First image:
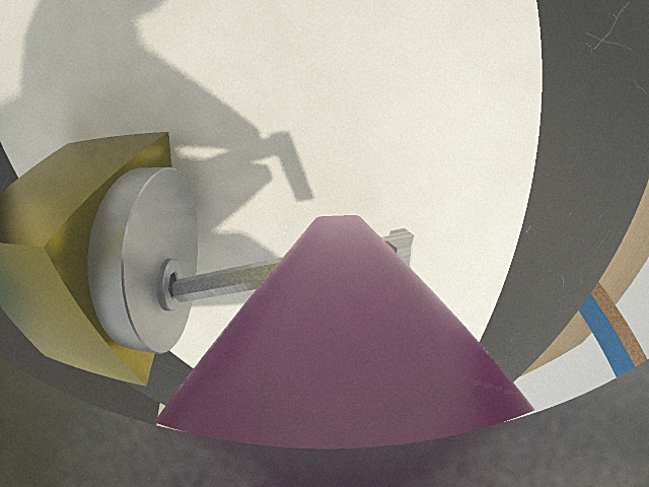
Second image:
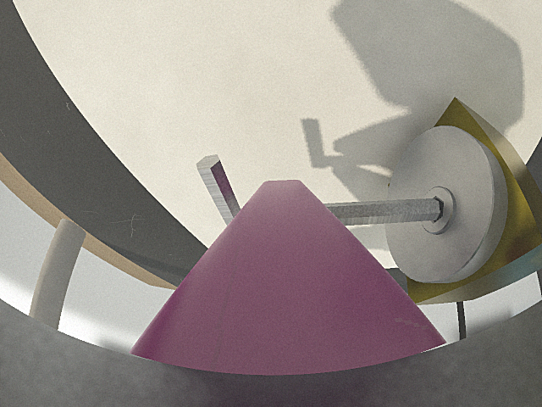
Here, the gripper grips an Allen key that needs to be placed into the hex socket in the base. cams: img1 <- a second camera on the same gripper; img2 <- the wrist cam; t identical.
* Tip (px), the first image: (177, 291)
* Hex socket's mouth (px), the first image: (174, 285)
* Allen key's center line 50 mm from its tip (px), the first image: (363, 254)
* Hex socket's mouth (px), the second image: (434, 209)
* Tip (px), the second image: (435, 209)
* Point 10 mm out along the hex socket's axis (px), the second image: (411, 203)
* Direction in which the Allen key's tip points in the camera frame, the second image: [0.98, -0.05, -0.20]
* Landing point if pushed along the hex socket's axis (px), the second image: (438, 209)
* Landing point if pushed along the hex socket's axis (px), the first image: (174, 290)
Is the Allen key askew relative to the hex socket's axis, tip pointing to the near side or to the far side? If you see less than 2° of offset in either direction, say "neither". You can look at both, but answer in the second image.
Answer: Near side
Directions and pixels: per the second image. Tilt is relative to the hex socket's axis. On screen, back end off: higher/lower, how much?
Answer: Lower, 15°
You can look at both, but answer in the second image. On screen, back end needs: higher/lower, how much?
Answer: Higher, 15°
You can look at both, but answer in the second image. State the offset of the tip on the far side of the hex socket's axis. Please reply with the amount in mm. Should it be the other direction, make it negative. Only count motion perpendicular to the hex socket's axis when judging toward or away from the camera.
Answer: -1.5
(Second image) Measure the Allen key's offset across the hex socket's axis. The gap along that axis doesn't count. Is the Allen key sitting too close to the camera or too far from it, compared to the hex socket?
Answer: Too close
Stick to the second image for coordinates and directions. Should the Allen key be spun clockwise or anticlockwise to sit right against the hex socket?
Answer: clockwise
